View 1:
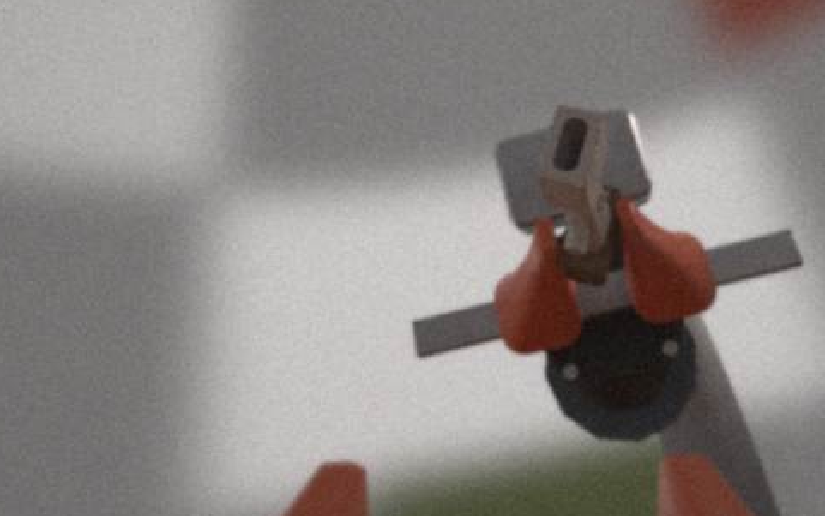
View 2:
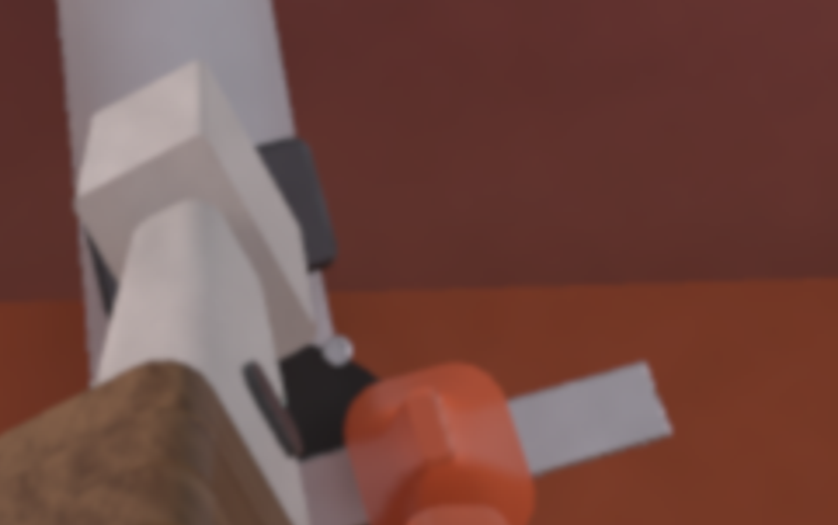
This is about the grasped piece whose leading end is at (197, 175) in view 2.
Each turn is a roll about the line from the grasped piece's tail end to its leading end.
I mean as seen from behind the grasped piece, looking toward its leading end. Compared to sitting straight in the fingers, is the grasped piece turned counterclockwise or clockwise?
counterclockwise
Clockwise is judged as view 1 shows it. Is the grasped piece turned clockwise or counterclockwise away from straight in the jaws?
clockwise
